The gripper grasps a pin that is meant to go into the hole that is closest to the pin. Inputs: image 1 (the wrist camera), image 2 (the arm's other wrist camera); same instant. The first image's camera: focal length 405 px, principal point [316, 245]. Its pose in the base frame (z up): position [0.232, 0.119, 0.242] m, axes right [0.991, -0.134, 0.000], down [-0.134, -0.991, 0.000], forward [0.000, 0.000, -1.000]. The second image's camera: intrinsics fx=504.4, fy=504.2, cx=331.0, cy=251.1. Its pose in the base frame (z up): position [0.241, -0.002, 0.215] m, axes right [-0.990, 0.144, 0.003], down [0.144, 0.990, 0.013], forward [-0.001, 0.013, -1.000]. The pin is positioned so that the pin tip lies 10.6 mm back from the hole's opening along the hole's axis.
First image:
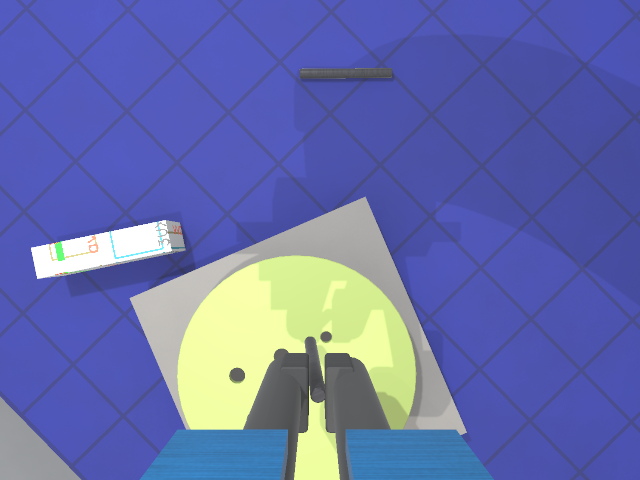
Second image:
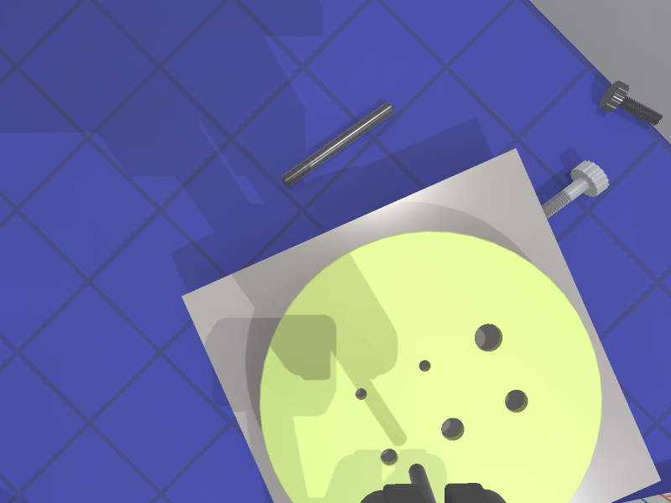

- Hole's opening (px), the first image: [326, 337]
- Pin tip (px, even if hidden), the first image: [310, 341]
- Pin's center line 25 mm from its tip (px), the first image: [313, 362]
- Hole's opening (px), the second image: [389, 457]
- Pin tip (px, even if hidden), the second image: [416, 471]
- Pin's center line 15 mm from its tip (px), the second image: [422, 489]
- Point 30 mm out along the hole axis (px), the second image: [401, 501]
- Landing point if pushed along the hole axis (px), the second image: [411, 458]
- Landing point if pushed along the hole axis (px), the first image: [310, 336]

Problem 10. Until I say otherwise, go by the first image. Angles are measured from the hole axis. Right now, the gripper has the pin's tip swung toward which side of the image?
Left

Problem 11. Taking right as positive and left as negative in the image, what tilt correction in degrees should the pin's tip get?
4°

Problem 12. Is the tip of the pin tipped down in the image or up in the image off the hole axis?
Up

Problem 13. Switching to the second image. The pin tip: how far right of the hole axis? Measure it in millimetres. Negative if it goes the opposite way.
7.3

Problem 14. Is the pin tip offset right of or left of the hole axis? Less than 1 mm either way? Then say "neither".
Right

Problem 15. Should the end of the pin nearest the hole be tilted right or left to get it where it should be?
left

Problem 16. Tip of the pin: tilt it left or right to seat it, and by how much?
Left by 2°
